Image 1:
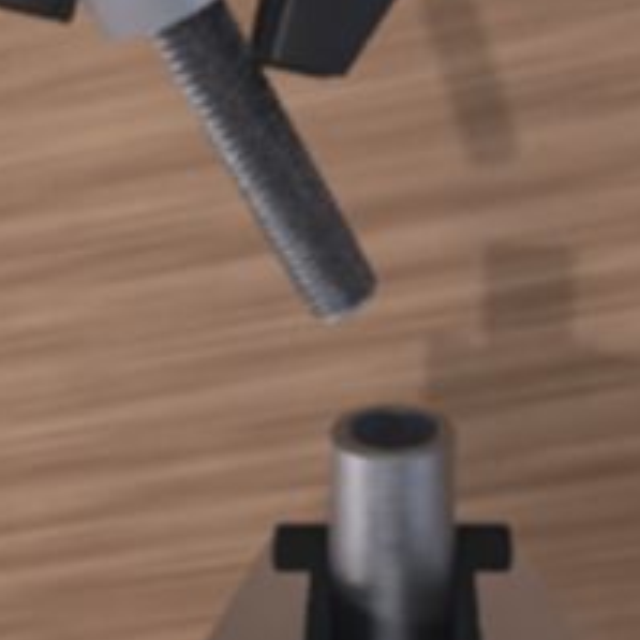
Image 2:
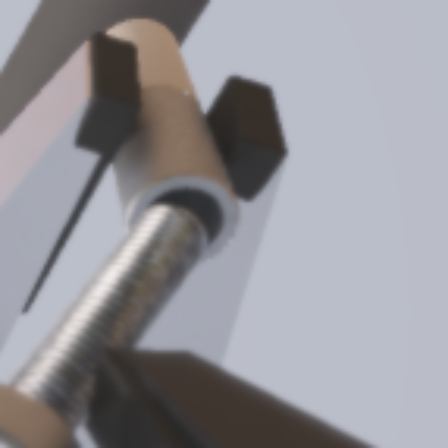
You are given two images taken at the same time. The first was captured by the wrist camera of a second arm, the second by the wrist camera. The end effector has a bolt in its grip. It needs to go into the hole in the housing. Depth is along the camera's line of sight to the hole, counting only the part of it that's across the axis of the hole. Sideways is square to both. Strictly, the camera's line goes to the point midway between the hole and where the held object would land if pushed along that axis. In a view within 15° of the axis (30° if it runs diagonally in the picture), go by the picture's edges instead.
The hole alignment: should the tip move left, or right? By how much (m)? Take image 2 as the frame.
right, 0.0014 m

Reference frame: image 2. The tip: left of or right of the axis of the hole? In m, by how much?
left, 0.0014 m

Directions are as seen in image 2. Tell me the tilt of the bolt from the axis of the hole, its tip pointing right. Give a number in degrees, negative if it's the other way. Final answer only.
29

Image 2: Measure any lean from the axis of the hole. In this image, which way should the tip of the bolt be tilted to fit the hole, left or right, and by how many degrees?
Left, 29 degrees

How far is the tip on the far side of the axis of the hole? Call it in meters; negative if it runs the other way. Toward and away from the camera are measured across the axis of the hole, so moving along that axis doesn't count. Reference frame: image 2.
-0.0061

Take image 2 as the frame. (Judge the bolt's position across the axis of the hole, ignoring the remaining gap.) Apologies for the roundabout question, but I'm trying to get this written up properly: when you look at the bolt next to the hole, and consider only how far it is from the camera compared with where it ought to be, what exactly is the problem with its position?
It's too close to the camera

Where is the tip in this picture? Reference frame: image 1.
(344, 296)

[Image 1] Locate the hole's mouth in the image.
(392, 428)

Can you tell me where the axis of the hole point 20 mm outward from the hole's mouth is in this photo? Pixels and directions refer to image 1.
(392, 242)

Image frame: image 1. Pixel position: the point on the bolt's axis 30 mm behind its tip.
(211, 59)

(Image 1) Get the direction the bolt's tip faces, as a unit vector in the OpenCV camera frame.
[0.40, 0.80, 0.44]

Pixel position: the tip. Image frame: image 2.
(171, 234)

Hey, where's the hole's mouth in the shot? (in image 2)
(182, 222)

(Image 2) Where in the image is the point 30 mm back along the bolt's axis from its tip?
(47, 398)

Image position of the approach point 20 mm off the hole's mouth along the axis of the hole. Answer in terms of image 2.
(207, 311)

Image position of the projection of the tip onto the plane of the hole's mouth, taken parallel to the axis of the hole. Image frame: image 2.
(157, 182)

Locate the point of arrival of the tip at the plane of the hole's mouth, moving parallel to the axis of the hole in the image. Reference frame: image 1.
(345, 412)

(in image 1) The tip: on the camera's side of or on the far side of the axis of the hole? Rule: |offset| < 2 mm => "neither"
far side

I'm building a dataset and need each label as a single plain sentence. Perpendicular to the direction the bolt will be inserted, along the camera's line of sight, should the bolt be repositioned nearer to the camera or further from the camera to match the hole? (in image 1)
It should be repositioned nearer to the camera.
